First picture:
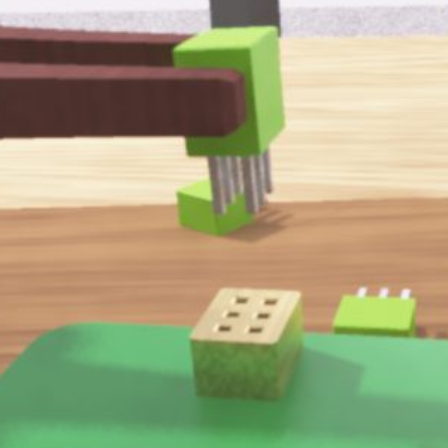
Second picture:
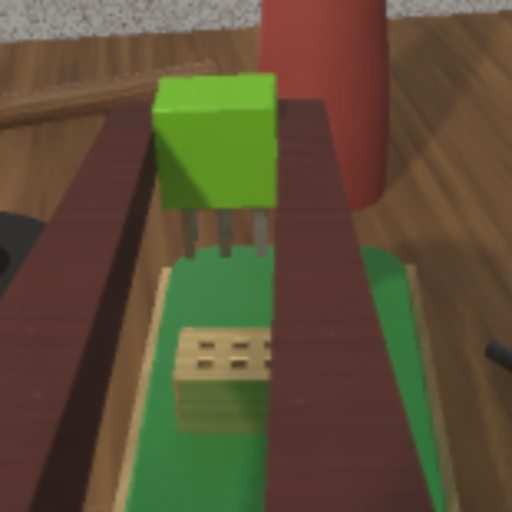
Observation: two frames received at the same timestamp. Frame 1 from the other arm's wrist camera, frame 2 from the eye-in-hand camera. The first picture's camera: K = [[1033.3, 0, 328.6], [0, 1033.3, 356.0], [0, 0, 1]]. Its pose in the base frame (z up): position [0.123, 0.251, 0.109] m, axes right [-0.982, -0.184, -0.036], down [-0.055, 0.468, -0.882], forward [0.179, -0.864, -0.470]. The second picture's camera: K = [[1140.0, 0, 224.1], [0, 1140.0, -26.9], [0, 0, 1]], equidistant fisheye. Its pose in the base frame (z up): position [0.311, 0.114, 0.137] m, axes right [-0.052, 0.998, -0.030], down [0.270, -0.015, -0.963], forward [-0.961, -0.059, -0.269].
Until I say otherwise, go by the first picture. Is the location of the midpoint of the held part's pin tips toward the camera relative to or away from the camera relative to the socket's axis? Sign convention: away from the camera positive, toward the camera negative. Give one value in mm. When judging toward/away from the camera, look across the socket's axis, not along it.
+1

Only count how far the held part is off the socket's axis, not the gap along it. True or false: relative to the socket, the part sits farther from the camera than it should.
True

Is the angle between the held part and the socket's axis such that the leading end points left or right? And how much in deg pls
Right, 2°

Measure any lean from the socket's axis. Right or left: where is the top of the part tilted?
left

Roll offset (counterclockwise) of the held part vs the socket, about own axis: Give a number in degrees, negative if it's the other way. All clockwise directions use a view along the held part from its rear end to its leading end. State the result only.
0

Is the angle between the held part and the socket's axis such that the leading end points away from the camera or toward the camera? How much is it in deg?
Toward, 2°

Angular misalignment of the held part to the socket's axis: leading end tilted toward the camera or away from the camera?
Toward

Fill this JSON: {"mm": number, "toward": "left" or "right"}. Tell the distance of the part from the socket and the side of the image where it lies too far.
{"mm": 1, "toward": "right"}

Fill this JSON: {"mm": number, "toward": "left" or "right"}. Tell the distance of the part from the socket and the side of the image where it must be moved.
{"mm": 1, "toward": "left"}
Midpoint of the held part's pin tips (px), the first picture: (244, 202)
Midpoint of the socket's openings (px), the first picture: (247, 314)
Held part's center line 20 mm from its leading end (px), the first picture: (230, 71)
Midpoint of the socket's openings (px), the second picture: (239, 353)
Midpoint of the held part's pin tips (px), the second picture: (226, 246)
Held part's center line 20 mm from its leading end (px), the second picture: (218, 122)
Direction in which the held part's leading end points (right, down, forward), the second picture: [0.06, 0.95, 0.30]
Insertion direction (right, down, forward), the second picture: [0.03, 0.96, 0.27]
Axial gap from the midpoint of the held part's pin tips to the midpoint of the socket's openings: 19 mm
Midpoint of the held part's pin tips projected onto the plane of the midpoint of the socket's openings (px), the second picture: (230, 350)
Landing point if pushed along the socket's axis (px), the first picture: (253, 310)

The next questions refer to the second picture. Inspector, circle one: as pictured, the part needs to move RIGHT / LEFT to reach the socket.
Right
